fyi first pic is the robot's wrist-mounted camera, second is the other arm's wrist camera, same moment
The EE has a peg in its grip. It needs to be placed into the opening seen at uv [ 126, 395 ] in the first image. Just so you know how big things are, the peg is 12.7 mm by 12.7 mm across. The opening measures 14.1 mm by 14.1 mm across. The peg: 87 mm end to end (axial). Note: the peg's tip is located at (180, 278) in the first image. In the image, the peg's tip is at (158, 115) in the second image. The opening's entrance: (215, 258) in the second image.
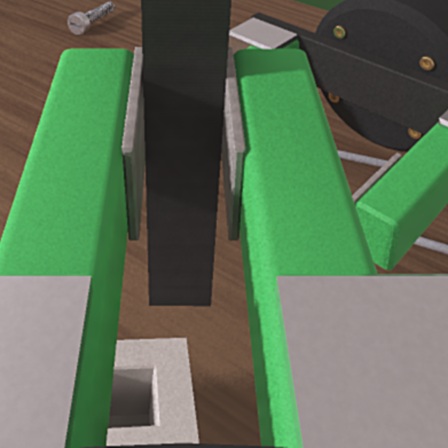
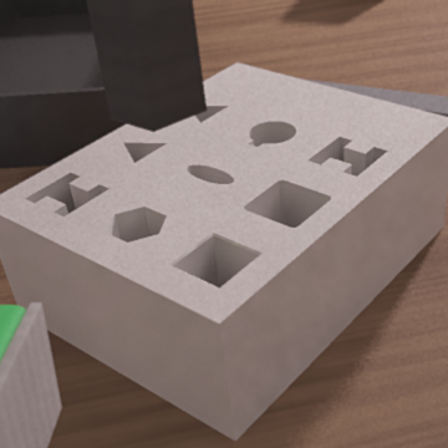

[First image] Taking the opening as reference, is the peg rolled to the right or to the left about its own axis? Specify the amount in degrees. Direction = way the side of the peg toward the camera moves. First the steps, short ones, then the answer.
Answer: Across its tip, its midline runs from (150, 278) to (209, 279)
Matched to the opening, that would run from (150, 281) to (209, 276)
So it's rolled about 6° to the left
=> Left, 6°
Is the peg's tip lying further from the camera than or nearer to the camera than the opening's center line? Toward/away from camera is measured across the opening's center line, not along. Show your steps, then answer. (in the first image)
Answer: The first image: tip at (180, 278), opening at (126, 395)
The second image: tip at (158, 115), opening at (215, 258)
Let g be the gap along the axis, d the offset away from the first image's camera, and s the offset to the right in the first image
s ≈ 9.6 mm
In the first image it looks 21.6 mm out along the axis: 0.54 g + 0.84 d - 0.05 s = 21.6
In the second image it looks 27.6 mm out along the axis: 0.8 g - 0.48 d - 0.36 s = 27.6
Solving: g = 39.4 mm, d = 1.0 mm
=> Further
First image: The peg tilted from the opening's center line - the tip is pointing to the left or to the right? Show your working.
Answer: Tip at (180, 278)
50 mm back along its center line: (183, 91)
If it were straight, that would be at (204, 75)
The difference has a component of 19.6 px to the left
At about 5.82 px/mm, that's 19.6 / 5.82 = 3.4 mm
Its back end leans asin(3.4 / 50) = 4° that way, so its tip points to the right
=> Right
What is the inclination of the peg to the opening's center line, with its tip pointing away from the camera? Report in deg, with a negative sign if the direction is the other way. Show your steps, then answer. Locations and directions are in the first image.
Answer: Tip at (180, 278)
50 mm back along its center line: (183, 91)
If it were straight, that would be at (204, 75)
The difference has a component of 15.8 px nearer to the camera
At about 2.93 px/mm, that's 15.8 / 2.93 = 5.4 mm
Its back end leans asin(5.4 / 50) = 6° that way, so its tip points further from the camera
=> 6
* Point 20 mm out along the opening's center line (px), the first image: (130, 340)
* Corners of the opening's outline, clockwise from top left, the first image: (97, 369), (154, 366), (157, 424), (96, 427)
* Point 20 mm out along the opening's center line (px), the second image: (206, 182)
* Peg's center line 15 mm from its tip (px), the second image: (144, 31)
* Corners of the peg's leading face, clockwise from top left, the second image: (110, 119), (163, 99), (207, 110), (153, 132)
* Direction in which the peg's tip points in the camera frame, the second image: [0.09, 0.84, 0.54]
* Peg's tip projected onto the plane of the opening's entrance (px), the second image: (186, 280)
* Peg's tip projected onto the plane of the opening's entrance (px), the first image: (166, 394)
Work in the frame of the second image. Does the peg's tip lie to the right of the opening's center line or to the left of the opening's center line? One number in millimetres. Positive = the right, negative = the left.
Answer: -7.2
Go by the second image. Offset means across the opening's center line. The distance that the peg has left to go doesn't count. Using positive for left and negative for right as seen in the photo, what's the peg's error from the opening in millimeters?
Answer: +7.2 mm
